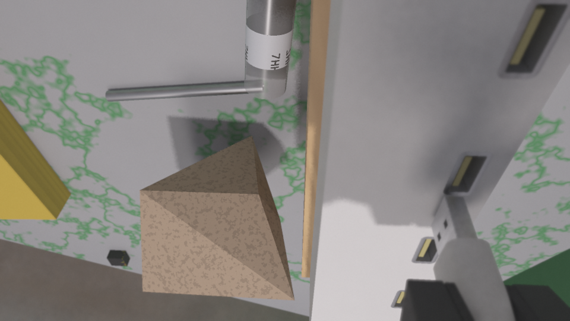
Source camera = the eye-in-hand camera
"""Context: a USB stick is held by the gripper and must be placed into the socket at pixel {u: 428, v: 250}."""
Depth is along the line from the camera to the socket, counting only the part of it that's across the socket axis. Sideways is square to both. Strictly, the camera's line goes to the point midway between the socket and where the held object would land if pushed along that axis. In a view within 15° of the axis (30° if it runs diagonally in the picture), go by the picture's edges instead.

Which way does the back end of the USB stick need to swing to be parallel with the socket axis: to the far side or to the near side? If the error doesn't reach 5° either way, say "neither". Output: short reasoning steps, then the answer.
Tip at [446, 211]
20 mm back along its center line: [469, 289]
If it were straight, that would be at [469, 289]
The difference has a component of 0.0 px to the near side
At about 2.13 px/mm, that's 0.0 / 2.13 = 0.0 mm
Its back end leans asin(0.0 / 20) = 0° that way
Answer: neither
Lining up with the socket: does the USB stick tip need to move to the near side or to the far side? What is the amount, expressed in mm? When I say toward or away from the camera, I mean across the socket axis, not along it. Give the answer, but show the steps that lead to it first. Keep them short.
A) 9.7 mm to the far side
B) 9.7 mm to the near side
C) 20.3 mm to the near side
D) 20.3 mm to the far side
Tip at [446, 211], socket at [428, 250]
Gap along the axis ≈ 1.8 mm
Pushed straight in, it lands at [444, 205]
Its miss has a component of 42.1 px to the near side
Scale that way ≈ 2.07 px/mm
Offset = 42.1 / 2.07 = 20.3 mm
Answer: D
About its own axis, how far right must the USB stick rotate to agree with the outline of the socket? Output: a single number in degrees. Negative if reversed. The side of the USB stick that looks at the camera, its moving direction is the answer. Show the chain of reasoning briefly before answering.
Across its tip, its midline runs from [437, 210] to [455, 211]
Matched to the socket, that would run from [437, 210] to [455, 211]
So it's rolled about 0°
Answer: 0
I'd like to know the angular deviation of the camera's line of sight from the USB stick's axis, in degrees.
55°
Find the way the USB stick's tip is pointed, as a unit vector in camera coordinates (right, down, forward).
[0.06, -0.72, 0.69]
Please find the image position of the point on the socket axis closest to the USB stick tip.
[429, 256]
